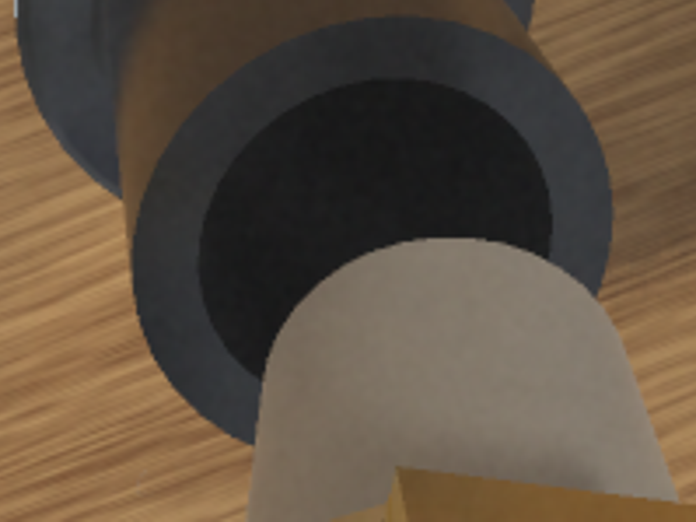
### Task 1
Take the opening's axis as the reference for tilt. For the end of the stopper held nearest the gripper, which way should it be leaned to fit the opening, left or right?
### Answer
right

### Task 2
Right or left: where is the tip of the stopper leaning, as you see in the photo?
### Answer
right

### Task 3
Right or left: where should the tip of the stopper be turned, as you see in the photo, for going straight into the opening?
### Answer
left

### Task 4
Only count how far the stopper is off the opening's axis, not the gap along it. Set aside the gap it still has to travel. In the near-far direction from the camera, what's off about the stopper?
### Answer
It's too far from the camera.

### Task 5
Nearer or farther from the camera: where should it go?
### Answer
nearer

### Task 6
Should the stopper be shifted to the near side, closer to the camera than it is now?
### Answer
Yes
